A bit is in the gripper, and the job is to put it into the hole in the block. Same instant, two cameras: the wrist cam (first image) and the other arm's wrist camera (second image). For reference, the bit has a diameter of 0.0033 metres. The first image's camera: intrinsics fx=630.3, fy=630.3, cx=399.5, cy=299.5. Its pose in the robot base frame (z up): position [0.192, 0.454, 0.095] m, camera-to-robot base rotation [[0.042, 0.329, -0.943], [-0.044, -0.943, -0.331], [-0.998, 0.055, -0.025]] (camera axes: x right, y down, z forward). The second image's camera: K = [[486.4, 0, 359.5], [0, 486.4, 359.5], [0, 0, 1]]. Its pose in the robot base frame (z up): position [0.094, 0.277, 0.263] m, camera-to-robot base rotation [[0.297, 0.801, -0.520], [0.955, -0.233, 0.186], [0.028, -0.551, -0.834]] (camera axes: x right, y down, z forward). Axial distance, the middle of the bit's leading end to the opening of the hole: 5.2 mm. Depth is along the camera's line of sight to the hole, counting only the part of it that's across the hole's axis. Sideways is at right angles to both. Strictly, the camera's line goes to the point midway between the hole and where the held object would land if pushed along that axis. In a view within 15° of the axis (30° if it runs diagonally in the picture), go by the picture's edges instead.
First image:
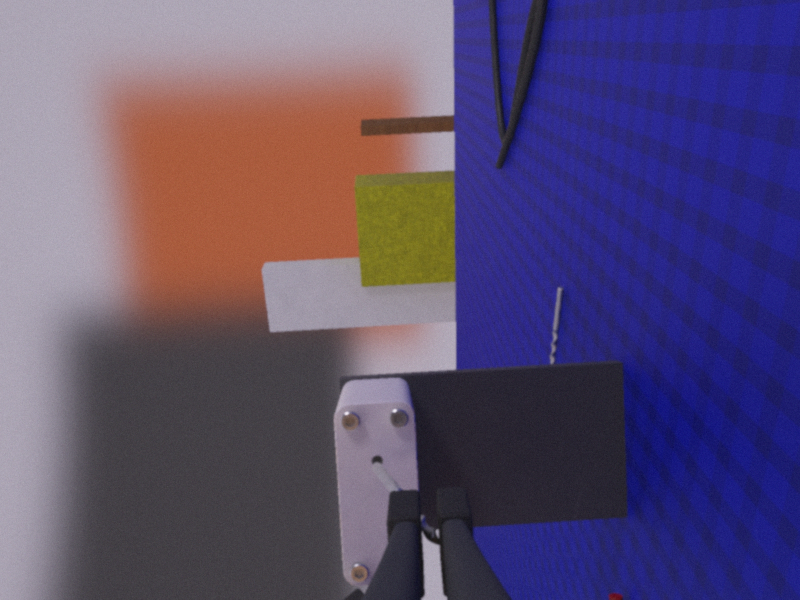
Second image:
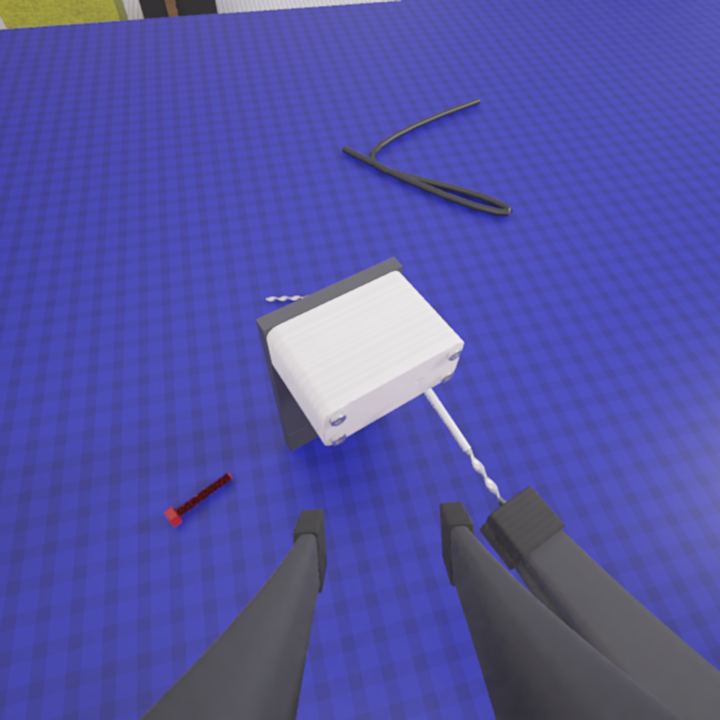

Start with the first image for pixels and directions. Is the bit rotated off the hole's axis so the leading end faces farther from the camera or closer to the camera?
Farther

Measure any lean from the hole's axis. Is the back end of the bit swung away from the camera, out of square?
No
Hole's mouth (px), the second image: (419, 380)
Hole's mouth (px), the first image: (377, 461)

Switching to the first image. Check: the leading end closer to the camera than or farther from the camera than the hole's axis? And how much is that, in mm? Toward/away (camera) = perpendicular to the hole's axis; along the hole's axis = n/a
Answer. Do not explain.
0 mm
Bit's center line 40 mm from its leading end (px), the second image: (487, 481)
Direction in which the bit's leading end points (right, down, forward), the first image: [-0.28, -0.04, 0.96]

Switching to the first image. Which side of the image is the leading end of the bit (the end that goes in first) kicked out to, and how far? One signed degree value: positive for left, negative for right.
14°

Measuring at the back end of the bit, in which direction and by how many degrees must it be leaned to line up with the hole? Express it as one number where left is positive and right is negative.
+14°
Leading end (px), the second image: (427, 390)
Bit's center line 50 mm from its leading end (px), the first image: (424, 525)

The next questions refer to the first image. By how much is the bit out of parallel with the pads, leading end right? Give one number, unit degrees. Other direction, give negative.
-17
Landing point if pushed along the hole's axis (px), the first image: (376, 461)
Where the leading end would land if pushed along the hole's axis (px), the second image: (419, 380)
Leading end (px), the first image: (376, 466)
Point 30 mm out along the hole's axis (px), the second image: (469, 440)

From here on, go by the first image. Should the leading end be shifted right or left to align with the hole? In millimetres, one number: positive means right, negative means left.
0
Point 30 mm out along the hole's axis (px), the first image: (376, 494)
